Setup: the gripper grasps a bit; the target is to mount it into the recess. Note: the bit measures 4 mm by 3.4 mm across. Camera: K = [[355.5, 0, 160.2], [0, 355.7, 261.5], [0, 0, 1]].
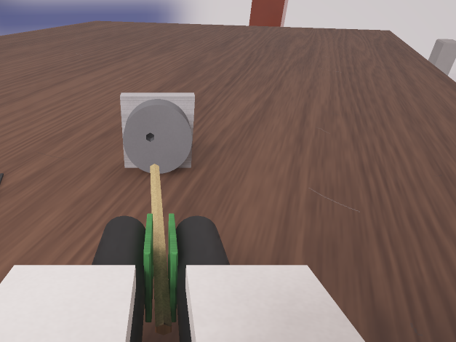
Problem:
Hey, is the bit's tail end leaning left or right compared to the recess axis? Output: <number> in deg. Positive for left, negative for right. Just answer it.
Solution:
-2
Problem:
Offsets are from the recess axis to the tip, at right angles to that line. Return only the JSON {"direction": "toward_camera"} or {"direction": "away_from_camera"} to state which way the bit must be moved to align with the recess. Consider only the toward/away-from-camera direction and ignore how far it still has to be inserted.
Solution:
{"direction": "away_from_camera"}
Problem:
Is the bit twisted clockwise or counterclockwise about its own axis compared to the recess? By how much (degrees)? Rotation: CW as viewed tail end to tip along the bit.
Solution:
Unclear from this view: somewhere between 14° clockwise and 15° counterclockwise. I'd look again from closer, or from another side.
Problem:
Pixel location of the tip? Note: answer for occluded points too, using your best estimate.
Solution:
[154, 168]
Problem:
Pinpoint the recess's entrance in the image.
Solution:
[150, 137]
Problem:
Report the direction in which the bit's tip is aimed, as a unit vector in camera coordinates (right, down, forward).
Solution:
[-0.04, -0.62, 0.79]
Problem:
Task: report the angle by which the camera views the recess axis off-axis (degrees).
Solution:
19°
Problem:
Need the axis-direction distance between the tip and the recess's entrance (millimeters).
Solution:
41 mm
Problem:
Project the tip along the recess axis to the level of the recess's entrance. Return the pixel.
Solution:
[155, 133]
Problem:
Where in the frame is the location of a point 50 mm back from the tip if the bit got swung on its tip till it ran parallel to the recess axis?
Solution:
[152, 241]
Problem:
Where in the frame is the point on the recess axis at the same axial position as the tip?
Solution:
[147, 172]
